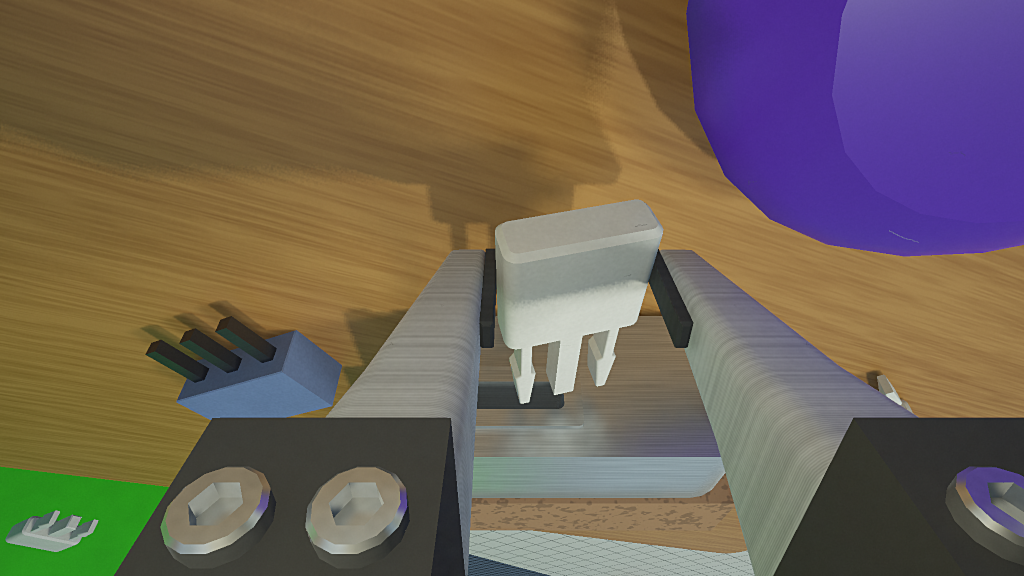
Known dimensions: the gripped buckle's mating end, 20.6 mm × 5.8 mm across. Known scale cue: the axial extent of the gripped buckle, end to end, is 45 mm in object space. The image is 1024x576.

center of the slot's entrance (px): [515, 394]
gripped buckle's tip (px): [559, 382]
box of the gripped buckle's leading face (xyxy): [513, 361, 605, 404]
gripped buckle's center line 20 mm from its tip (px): [566, 326]
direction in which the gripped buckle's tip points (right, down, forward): [0.00, 0.65, 0.76]
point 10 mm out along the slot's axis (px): [515, 371]
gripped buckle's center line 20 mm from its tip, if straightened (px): [566, 326]
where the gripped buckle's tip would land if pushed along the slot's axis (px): [557, 396]

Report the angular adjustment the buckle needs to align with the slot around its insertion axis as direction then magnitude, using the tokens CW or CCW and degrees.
CW 14

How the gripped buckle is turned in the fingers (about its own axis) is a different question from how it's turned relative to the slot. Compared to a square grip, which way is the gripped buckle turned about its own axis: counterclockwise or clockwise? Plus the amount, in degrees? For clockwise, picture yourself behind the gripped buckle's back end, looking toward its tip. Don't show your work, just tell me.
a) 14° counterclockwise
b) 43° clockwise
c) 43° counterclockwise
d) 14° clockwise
a

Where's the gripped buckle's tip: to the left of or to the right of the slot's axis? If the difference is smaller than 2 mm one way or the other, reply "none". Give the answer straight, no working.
right

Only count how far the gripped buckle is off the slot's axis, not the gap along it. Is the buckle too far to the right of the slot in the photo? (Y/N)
Y
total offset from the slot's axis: 9.3 mm
